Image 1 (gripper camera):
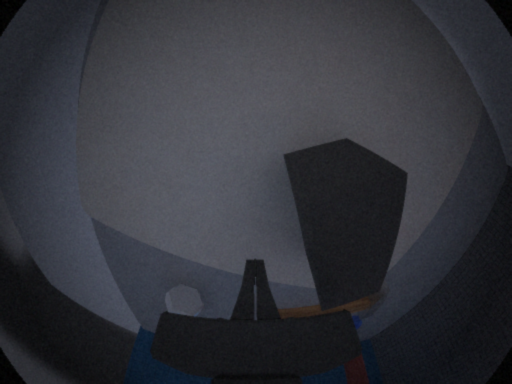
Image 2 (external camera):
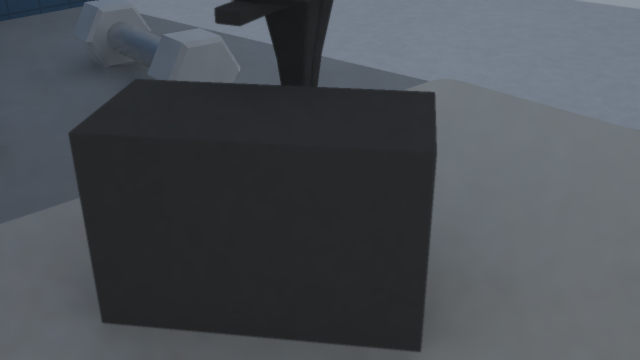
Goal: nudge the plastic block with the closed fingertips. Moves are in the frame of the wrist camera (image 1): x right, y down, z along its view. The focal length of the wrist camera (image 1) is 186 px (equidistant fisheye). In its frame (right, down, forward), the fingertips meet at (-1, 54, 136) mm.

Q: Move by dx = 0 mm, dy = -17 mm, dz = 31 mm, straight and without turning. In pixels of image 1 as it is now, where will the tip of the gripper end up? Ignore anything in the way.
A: (254, 233)

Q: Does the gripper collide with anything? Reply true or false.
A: true
